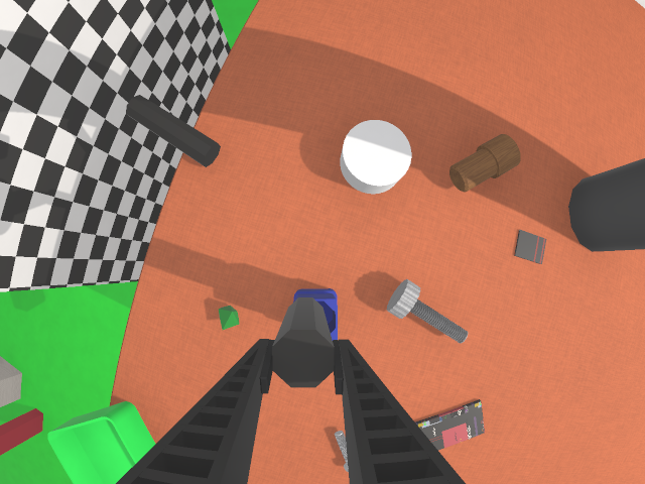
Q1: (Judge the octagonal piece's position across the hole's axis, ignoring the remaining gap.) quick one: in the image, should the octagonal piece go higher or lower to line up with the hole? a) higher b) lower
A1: b

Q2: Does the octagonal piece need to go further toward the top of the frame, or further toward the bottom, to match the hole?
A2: Further toward the bottom

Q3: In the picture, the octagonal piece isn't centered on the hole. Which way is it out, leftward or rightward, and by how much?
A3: Leftward, 6 mm

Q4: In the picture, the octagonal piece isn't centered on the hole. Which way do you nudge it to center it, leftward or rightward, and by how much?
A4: Rightward, 6 mm
